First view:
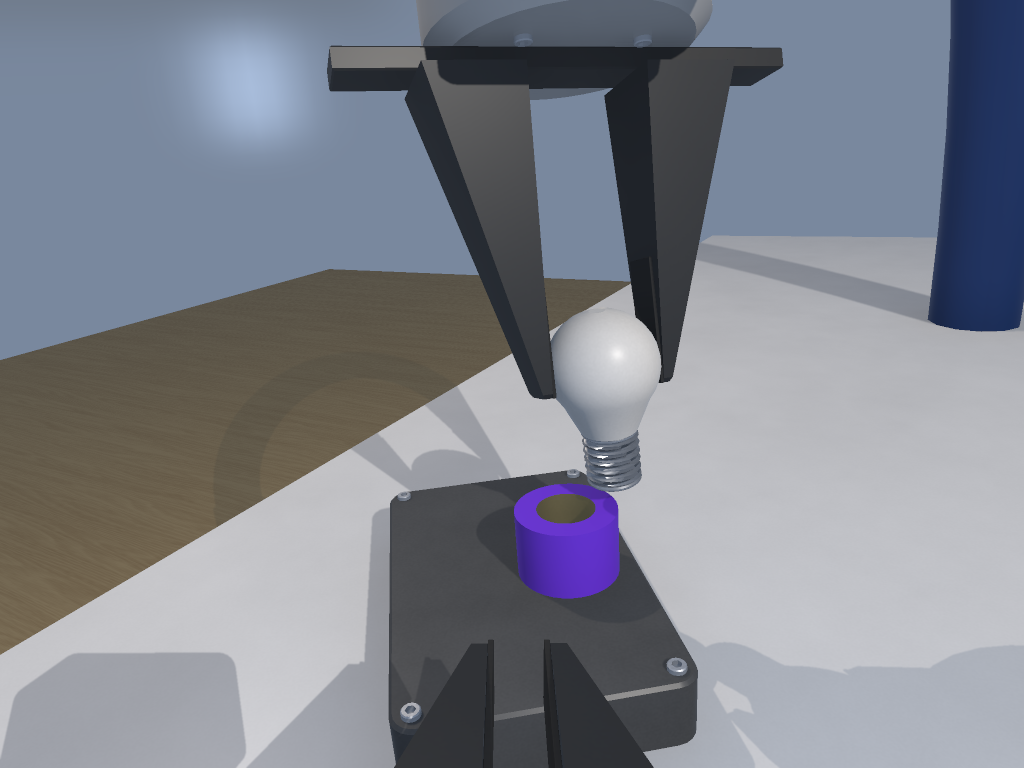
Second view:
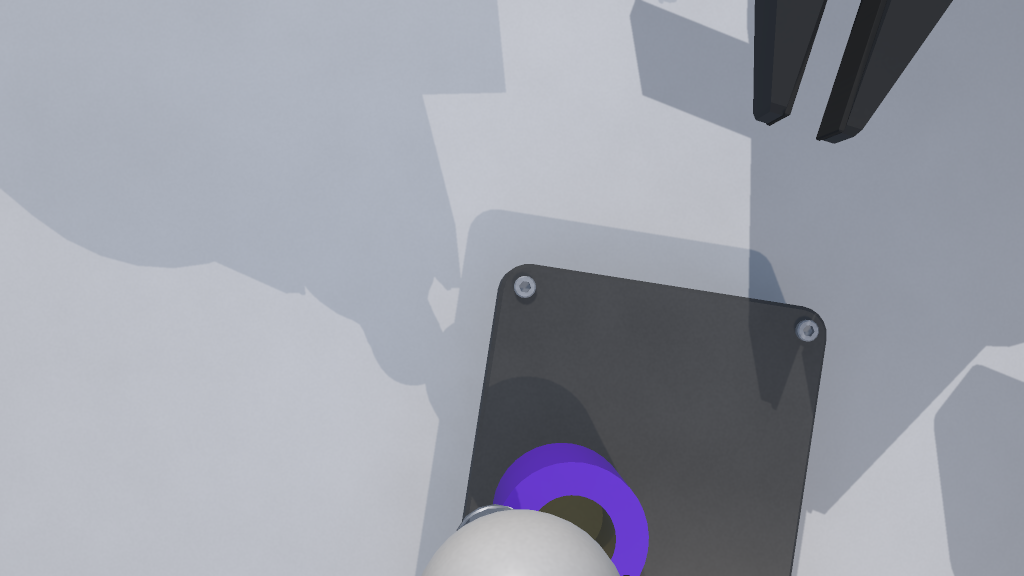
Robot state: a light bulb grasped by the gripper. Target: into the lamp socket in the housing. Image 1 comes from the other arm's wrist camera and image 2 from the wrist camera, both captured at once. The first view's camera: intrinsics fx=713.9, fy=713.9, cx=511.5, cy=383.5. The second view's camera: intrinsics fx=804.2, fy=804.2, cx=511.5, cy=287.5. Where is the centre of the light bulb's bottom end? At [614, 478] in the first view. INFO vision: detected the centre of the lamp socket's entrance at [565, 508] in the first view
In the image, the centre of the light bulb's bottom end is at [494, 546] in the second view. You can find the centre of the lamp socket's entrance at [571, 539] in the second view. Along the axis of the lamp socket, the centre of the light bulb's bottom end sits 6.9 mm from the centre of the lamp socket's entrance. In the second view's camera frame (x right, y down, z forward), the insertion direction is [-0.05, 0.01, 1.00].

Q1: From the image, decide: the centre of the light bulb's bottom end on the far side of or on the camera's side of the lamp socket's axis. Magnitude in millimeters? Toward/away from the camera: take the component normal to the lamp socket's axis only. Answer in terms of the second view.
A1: 4.6 mm to the camera's side

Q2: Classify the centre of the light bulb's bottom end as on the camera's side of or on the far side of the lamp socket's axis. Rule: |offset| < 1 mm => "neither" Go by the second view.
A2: Camera's side

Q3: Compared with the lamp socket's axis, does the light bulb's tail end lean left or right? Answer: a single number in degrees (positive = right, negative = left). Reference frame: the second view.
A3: 5

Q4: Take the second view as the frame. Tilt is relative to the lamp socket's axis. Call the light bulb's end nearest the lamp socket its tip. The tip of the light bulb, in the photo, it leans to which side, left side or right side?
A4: left

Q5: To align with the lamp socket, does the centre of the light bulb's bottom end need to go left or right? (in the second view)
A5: Right

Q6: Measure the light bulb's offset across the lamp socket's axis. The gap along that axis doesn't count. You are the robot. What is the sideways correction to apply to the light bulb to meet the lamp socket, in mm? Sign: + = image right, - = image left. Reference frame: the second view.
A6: +15.2 mm

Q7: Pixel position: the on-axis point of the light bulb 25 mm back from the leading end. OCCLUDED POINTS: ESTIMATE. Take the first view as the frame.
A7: [606, 403]

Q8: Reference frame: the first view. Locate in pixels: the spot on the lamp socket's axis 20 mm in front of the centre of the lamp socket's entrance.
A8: [562, 447]

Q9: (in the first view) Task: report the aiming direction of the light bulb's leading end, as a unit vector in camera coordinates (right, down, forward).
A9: [0.14, 0.92, 0.36]

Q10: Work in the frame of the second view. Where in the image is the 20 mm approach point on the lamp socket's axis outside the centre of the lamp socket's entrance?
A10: [585, 574]

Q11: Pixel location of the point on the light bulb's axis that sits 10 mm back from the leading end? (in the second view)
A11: [500, 563]

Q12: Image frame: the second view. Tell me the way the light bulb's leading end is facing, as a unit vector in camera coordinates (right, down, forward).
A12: [-0.13, 0.01, 0.99]

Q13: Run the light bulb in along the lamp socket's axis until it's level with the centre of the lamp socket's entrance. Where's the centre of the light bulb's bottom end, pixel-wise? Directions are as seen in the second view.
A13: [493, 535]

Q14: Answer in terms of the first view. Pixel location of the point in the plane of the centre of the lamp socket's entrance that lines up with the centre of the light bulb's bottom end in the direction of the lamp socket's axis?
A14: [614, 498]
